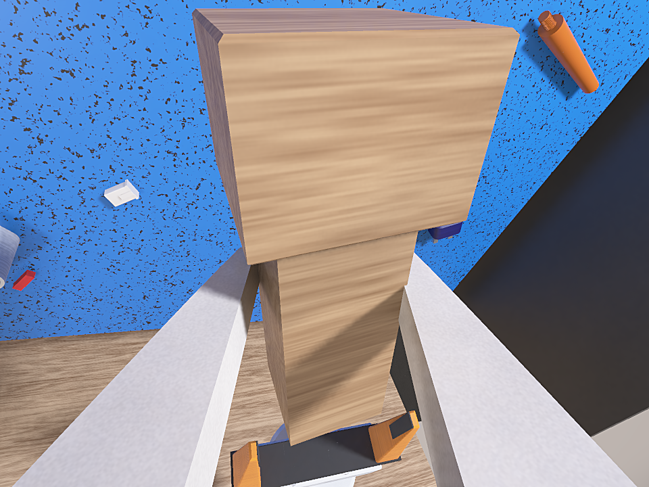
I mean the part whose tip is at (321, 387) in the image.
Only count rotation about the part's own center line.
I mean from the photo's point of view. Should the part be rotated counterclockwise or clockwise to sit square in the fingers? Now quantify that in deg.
Clockwise, 20 degrees

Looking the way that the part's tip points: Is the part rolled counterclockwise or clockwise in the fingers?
Counterclockwise

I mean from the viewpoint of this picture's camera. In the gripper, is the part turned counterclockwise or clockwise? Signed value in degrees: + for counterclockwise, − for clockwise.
20
